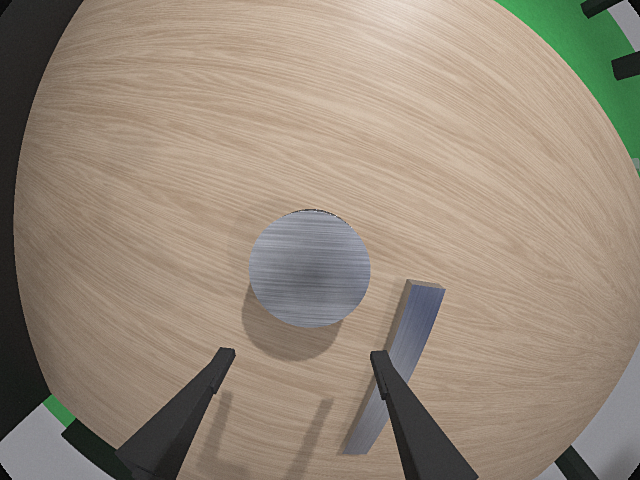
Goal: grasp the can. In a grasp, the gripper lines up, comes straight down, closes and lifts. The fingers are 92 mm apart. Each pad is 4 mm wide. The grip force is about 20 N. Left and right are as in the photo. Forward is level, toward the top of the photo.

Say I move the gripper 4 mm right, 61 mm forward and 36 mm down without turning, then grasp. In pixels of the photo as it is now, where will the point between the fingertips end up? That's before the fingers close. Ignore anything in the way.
(307, 254)

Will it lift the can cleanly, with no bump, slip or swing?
Yes.
